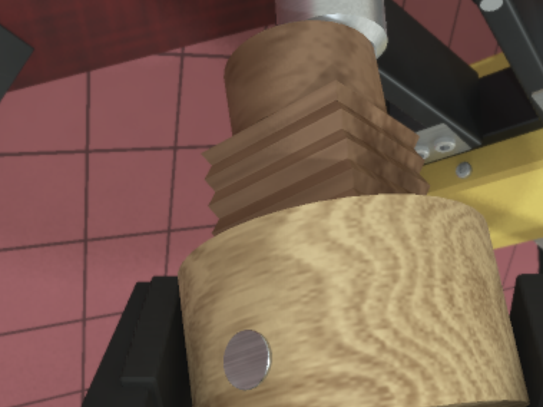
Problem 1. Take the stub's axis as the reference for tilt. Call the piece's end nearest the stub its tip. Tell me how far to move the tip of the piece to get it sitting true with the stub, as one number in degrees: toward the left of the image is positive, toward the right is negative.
-5.3°
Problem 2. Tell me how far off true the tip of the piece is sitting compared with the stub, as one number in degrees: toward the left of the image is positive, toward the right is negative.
5.3°
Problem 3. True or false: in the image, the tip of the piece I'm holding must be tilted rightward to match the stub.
True
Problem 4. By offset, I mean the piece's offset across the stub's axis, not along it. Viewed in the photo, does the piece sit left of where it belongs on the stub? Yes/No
Yes
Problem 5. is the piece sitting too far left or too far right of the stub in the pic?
too far left
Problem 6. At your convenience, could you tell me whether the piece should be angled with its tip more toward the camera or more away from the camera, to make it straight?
Toward
